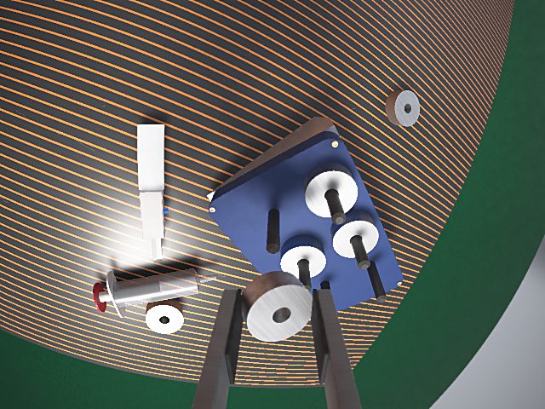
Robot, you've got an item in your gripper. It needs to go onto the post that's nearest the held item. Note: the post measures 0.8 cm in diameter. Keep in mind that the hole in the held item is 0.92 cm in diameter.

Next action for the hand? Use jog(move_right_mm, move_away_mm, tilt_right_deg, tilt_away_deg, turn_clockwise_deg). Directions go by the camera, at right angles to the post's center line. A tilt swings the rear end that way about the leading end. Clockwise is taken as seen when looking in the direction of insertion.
jog(0.0, -2.6, -21, 15, 0)
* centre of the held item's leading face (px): (271, 299)
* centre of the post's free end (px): (273, 250)
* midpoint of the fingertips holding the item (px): (277, 305)
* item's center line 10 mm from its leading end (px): (279, 311)
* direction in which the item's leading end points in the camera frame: [-0.35, -0.29, 0.89]
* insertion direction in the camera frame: [0.02, -0.53, 0.85]
